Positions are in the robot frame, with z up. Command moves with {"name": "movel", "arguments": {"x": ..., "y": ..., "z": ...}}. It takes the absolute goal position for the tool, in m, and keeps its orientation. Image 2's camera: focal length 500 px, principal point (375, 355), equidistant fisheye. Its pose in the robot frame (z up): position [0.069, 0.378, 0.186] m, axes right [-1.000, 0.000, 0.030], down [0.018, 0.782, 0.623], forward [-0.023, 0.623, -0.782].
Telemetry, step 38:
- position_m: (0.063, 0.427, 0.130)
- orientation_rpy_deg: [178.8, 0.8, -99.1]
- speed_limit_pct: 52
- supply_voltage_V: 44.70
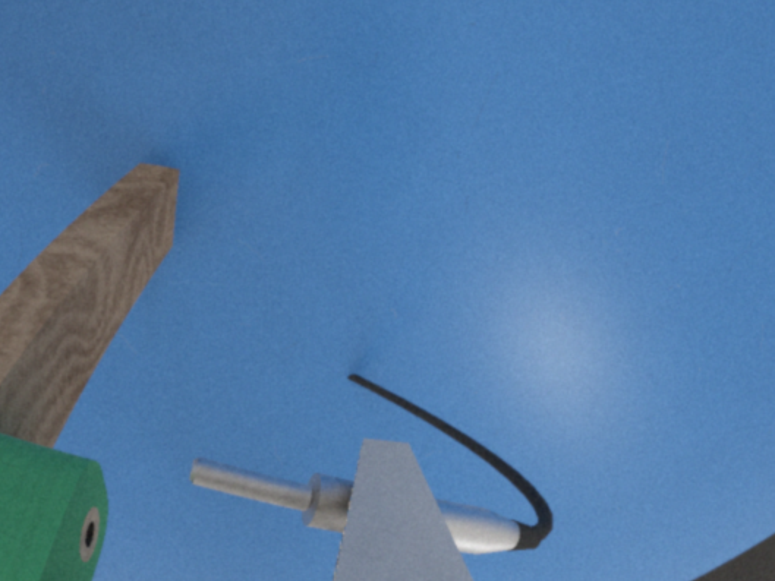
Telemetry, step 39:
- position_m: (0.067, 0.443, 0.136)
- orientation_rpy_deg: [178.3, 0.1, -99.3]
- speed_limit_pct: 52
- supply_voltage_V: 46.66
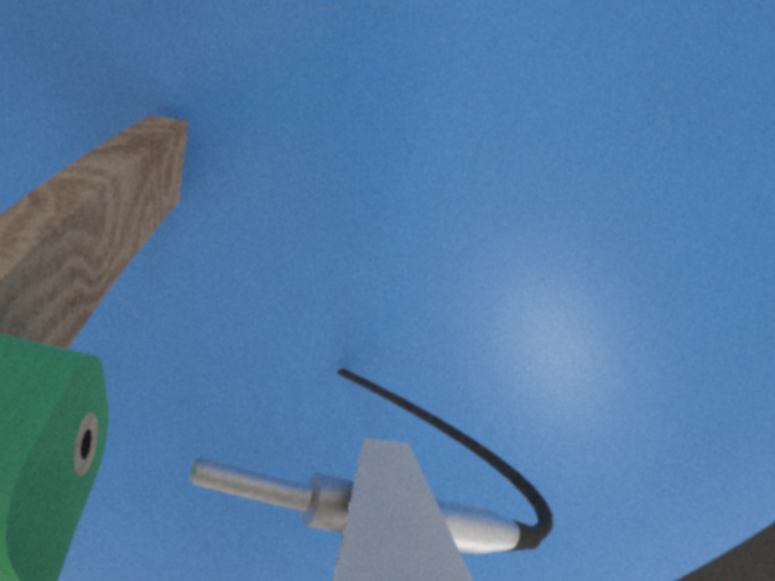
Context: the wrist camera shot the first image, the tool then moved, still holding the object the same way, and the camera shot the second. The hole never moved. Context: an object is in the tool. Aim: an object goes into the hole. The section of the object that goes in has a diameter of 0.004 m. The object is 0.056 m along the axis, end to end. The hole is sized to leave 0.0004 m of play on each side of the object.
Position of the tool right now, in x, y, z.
(0.067, 0.443, 0.136)
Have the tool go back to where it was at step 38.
{"name": "movel", "arguments": {"x": 0.063, "y": 0.427, "z": 0.130}}
